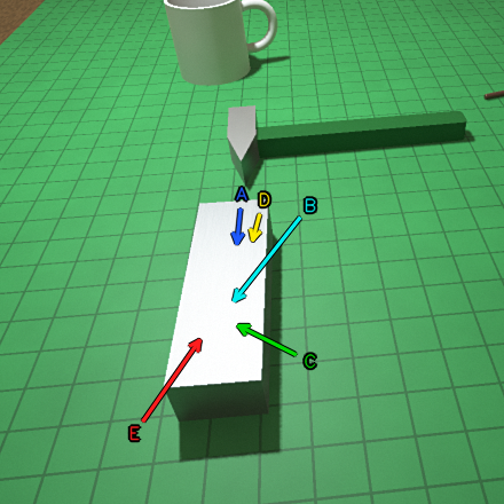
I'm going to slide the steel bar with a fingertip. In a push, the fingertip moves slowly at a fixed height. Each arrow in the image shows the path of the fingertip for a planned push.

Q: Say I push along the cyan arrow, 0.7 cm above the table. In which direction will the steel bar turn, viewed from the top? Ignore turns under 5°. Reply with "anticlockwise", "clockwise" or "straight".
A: anticlockwise
